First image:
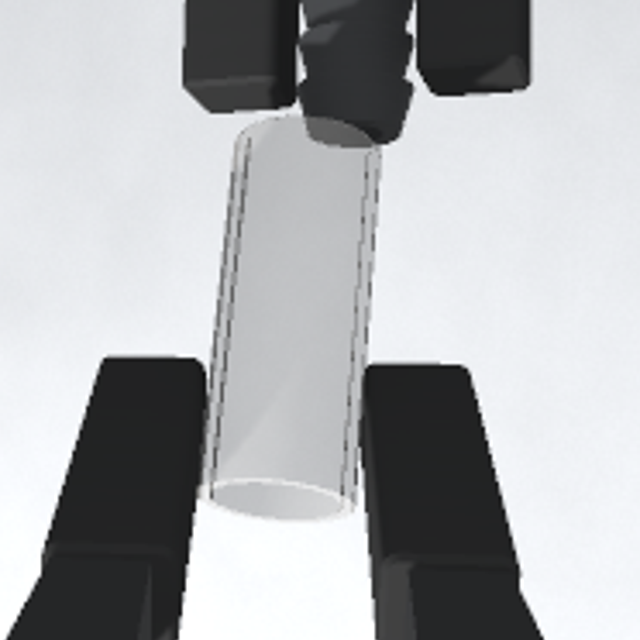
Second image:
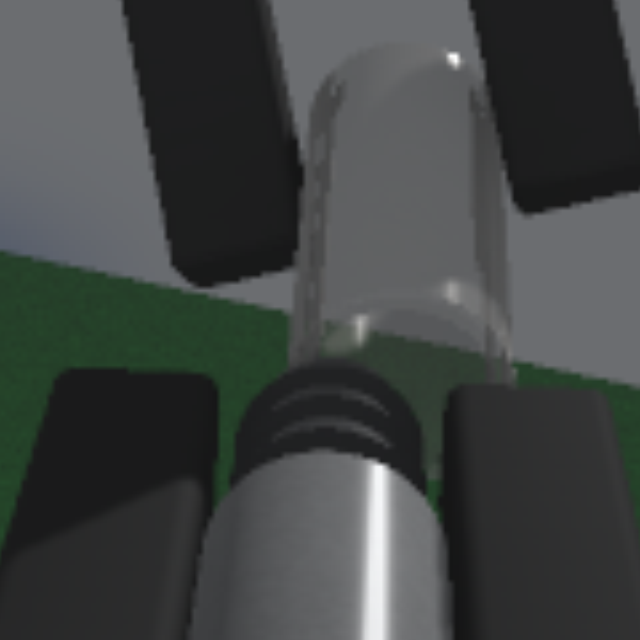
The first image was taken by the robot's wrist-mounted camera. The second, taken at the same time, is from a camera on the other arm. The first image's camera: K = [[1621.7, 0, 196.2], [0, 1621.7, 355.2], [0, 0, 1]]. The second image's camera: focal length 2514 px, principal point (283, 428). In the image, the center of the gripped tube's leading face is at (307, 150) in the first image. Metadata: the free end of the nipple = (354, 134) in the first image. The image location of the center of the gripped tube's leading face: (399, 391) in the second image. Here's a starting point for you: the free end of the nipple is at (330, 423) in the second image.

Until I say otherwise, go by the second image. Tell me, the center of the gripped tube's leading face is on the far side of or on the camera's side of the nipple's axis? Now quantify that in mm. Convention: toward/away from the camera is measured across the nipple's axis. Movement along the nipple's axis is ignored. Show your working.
The second image: leading end at (399, 391), nipple at (330, 423)
The first image: leading end at (307, 150), nipple at (354, 134)
Let g be the gap along the axis, d the offset away from the second image's camera, and s the offset to the right in the second image
s ≈ 4.2 mm
In the second image it looks 2.2 mm out along the axis: 0.39 g - 0.92 d + 0.03 s = 2.2
In the first image it looks 1.5 mm out along the axis: 0.95 g + 0.3 d + 0.06 s = 1.5
Solving: g = 1.8 mm, d = -1.5 mm
Answer: Camera's side, 1.5 mm
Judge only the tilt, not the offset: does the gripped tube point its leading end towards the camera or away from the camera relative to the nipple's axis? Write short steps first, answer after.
Leading end at (399, 391)
30 mm back along its center line: (404, 159)
If it were straight, that would be at (396, 233)
The difference has a component of 76.9 px towards the camera
At about 13.41 px/mm, that's 76.9 / 13.41 = 5.7 mm
Its back end leans asin(5.7 / 30) = 11° that way, so its leading end points away from the camera
Answer: Away
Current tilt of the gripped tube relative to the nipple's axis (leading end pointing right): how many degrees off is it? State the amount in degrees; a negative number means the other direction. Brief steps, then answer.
Leading end at (399, 391)
30 mm back along its center line: (404, 159)
If it were straight, that would be at (396, 233)
The difference has a component of 6.8 px right
At about 14.03 px/mm, that's 6.8 / 14.03 = 0.5 mm
Its back end leans asin(0.5 / 30) = 1° that way, so its leading end points left
Answer: -1
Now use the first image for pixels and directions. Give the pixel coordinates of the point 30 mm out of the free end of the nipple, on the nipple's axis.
(348, 447)
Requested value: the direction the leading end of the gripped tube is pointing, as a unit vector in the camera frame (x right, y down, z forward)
[0.10, -0.93, 0.34]
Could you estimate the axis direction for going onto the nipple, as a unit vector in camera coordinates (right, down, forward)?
[0.03, -0.98, 0.17]
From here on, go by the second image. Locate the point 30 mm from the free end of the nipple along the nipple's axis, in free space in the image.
(337, 260)
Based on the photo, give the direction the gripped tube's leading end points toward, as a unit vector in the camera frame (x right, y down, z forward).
[-0.05, 0.56, -0.83]
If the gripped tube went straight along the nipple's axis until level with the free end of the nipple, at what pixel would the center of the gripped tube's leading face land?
(399, 402)
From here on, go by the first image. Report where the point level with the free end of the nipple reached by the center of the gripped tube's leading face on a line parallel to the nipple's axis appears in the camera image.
(308, 132)
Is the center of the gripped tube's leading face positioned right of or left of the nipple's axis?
Left
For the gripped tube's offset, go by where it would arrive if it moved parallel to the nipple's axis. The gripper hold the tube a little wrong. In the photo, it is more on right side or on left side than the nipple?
Left side
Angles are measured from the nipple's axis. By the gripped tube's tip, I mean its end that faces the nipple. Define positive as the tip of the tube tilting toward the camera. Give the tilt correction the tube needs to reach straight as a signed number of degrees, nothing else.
11
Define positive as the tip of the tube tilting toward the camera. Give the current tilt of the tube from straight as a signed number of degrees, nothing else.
-11
